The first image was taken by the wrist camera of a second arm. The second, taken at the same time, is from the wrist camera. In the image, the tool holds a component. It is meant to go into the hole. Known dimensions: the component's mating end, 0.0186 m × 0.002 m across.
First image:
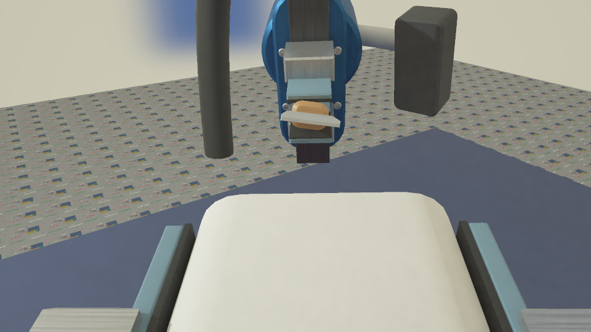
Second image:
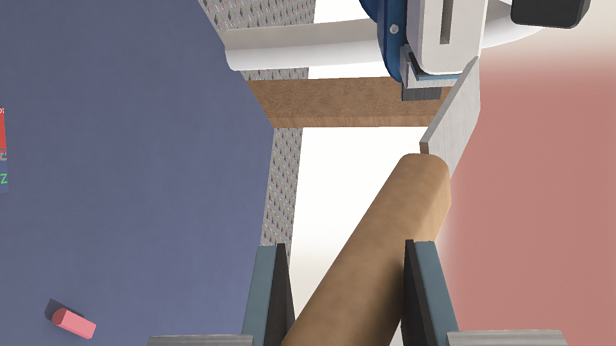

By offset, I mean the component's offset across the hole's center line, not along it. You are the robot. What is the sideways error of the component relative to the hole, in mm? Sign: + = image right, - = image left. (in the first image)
-4.7 mm

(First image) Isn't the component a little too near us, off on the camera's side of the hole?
No

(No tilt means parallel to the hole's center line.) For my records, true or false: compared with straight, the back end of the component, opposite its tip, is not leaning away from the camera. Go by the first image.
False
